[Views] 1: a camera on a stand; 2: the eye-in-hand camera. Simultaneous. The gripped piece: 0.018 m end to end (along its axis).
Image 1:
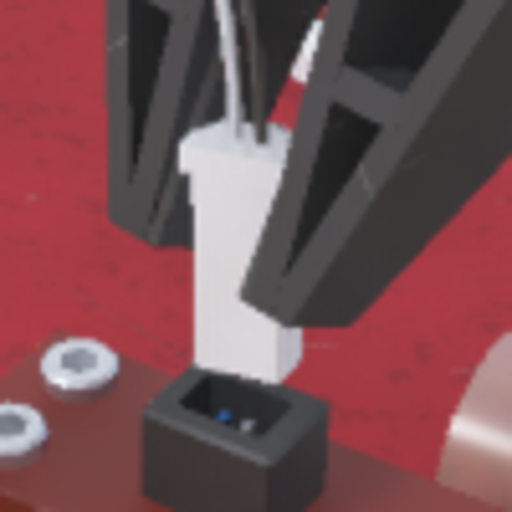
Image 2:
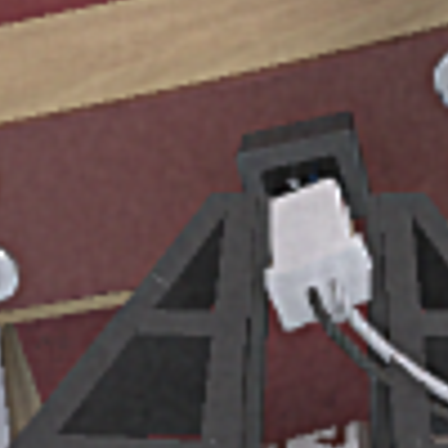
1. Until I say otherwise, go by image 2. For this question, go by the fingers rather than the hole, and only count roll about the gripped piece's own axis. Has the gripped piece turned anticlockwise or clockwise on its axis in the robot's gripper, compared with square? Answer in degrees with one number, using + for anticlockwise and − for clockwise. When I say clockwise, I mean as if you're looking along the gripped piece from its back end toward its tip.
+21
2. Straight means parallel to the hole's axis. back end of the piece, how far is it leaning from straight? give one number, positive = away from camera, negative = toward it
+3°
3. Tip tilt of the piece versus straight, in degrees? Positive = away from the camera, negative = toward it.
-3°
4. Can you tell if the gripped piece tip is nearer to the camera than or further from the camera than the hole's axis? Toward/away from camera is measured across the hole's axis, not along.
further
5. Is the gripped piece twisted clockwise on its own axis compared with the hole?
no
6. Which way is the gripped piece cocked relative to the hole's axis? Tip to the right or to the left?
left
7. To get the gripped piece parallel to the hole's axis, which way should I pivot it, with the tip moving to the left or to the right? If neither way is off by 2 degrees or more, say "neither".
right
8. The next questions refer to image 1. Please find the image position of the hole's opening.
(236, 404)
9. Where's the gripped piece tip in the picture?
(248, 363)
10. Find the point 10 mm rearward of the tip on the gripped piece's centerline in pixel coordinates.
(248, 244)
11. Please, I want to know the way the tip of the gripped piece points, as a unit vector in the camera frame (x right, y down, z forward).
[0.05, 0.84, 0.54]
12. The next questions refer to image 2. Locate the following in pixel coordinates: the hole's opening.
(303, 186)
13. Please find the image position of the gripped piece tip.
(306, 209)
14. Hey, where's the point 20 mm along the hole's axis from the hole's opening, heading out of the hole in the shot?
(296, 253)
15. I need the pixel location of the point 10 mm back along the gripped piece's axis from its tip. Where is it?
(315, 249)
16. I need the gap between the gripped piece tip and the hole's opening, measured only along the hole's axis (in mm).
3 mm
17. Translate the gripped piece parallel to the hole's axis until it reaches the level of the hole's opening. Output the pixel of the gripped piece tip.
(307, 200)
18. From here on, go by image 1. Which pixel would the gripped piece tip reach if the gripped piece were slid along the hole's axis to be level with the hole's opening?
(246, 393)
